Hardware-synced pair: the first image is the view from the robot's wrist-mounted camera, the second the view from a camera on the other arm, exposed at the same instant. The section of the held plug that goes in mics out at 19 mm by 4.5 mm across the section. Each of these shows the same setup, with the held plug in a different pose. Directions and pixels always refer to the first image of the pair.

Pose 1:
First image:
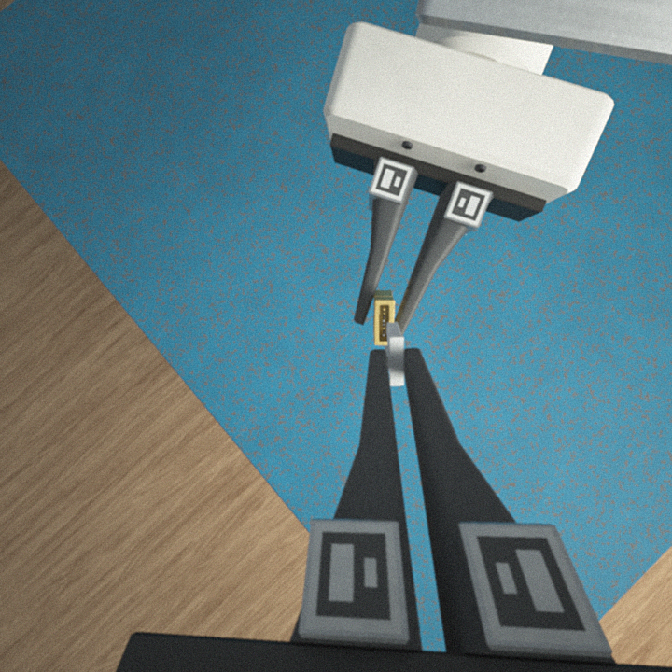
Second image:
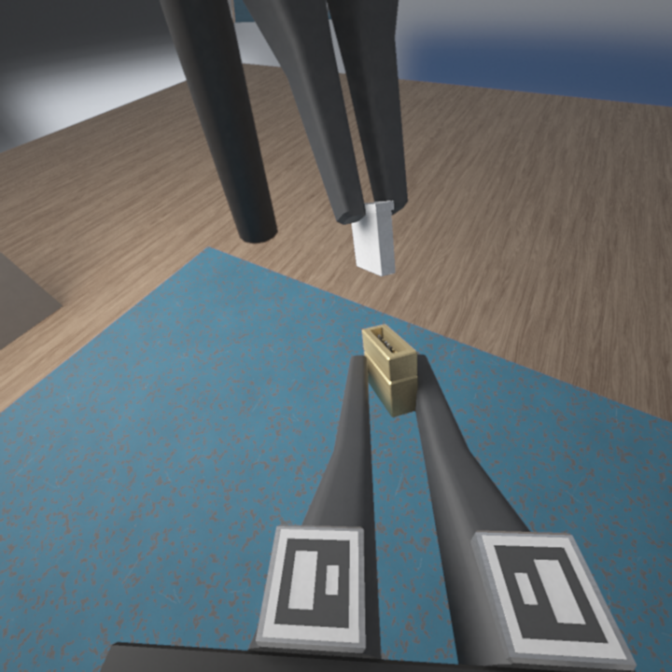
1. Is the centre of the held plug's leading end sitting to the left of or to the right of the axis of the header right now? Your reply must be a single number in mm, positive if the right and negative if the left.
2.2
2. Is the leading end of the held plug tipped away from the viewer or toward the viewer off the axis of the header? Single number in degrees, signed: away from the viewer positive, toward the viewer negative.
-1.4
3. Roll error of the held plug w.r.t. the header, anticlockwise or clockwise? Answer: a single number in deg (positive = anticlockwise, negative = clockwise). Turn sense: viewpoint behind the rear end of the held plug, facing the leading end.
2.5
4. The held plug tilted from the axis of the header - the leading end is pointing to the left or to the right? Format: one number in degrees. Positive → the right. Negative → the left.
-0.7
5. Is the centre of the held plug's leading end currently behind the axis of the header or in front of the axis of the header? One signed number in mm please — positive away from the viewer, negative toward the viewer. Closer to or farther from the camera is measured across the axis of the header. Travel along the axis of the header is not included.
0.8
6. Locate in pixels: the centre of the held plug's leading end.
[392, 342]
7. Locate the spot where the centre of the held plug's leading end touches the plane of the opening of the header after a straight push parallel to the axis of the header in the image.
[388, 324]

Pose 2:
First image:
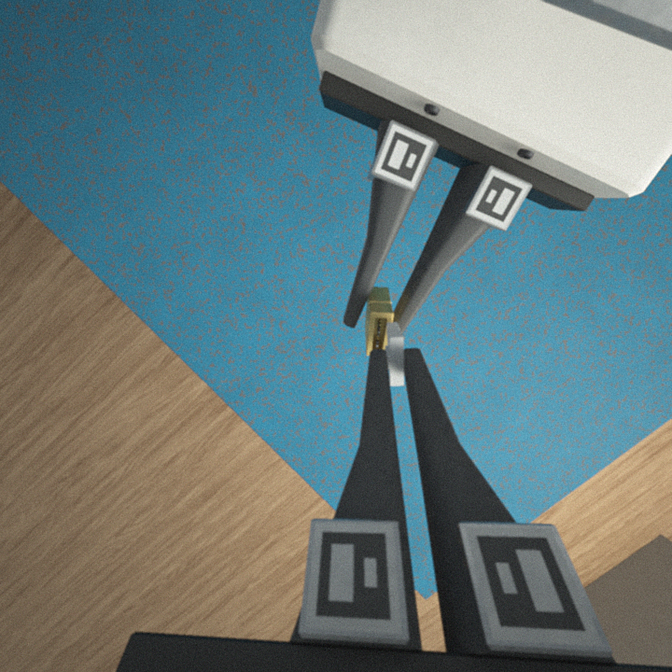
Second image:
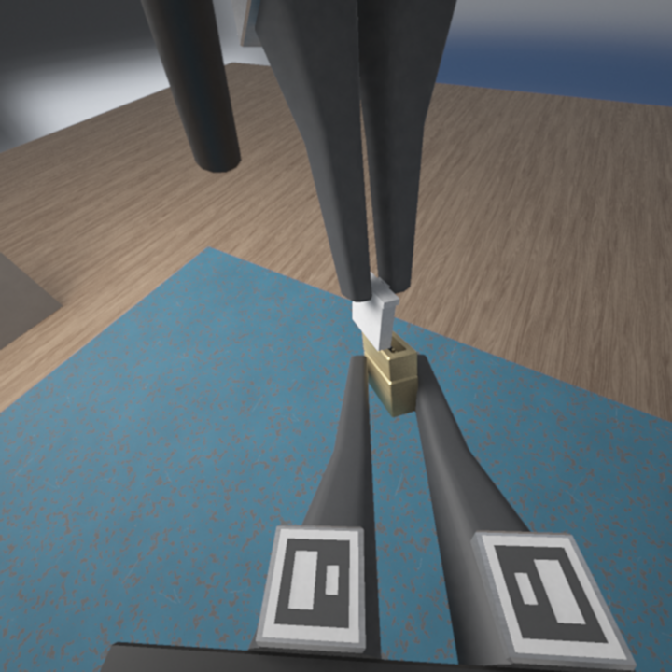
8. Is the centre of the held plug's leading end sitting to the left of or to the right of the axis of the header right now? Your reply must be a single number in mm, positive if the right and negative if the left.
5.3
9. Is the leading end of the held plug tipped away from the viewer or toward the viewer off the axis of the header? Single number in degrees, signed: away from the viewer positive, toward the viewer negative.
15.2
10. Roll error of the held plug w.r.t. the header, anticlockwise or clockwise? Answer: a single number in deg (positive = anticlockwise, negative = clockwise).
6.3
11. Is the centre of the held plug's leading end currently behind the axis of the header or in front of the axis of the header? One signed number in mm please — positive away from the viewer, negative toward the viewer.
1.7
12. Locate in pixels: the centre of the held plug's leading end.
[392, 342]
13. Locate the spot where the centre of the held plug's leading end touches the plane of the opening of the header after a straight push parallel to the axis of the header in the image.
[391, 337]
